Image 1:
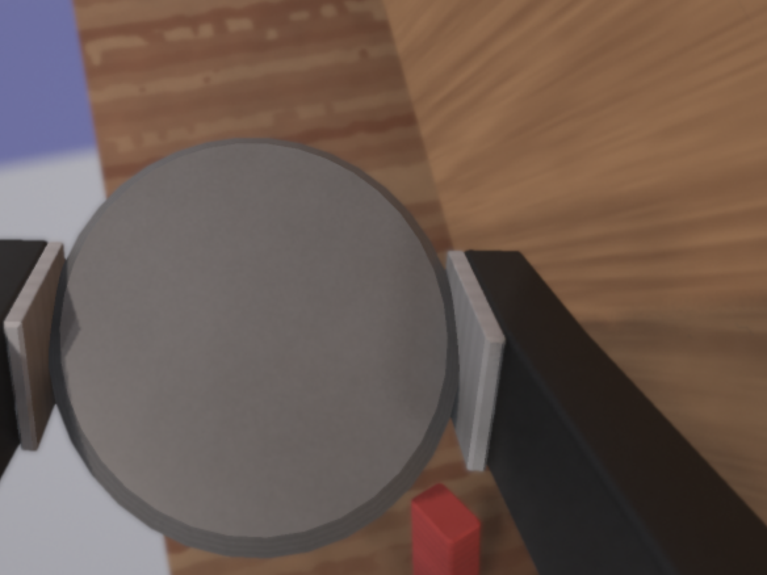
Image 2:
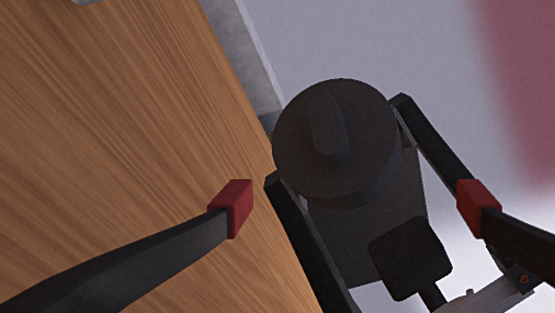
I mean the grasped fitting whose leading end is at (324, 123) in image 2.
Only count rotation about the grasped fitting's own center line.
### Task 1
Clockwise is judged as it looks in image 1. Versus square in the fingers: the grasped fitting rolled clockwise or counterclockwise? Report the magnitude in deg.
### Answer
Counterclockwise, 15°

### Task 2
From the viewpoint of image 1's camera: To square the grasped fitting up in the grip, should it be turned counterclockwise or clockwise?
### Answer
Clockwise

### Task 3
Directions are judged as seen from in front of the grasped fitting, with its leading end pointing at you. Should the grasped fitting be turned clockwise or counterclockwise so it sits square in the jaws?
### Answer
Counterclockwise

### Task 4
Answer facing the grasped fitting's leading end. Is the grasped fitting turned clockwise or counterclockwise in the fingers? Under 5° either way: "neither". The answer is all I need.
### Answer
Clockwise
